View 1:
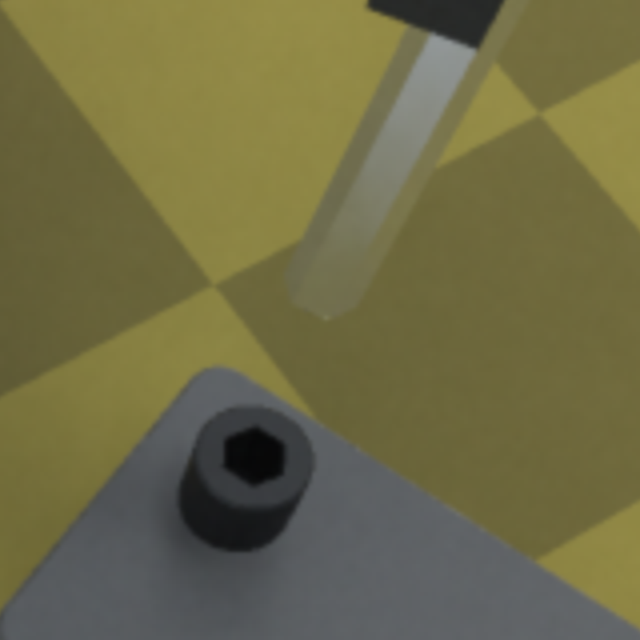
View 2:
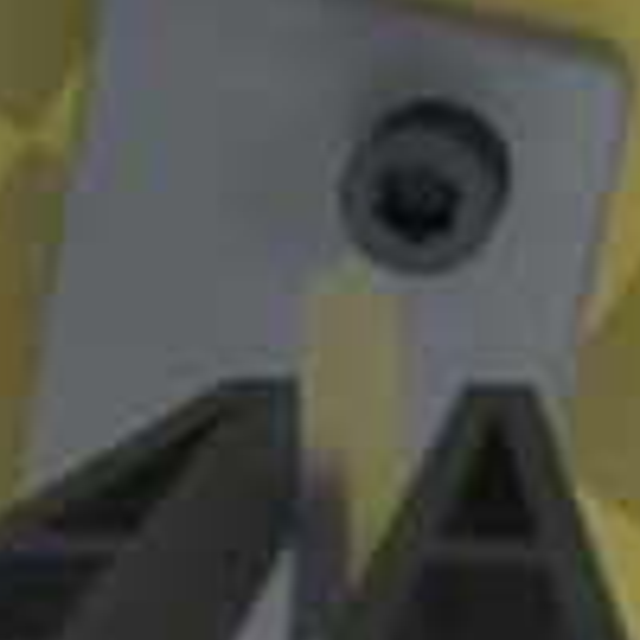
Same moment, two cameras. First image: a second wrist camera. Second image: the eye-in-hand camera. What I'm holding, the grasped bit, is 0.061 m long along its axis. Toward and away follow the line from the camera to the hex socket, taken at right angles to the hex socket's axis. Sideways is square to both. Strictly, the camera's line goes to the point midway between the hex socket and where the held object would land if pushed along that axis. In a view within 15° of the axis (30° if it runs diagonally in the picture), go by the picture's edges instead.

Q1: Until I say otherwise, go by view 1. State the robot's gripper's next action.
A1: Tilt the grasped bit's rear end 4 deg left and 11 deg closer to the camera, pivoting on its leading end. Roll it 12 deg clockwise, as seen from its rear end. Shift the grasped bit 0.7 mm right. Then guide it straight in.

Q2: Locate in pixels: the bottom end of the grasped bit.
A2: (318, 293)

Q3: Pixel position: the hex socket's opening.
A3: (254, 456)

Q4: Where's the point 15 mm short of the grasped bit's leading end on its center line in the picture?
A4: (384, 168)

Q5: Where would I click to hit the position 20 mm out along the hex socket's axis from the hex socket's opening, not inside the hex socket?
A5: (300, 352)

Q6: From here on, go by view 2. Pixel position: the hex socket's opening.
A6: (416, 202)

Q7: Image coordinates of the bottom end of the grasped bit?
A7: (349, 298)

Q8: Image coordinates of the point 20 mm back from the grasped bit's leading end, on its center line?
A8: (350, 402)

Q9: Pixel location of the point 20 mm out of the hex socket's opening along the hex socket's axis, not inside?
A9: (370, 271)

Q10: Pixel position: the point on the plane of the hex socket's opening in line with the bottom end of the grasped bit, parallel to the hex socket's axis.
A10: (419, 195)

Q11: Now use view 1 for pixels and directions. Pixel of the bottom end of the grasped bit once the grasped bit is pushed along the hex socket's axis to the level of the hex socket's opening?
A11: (249, 452)
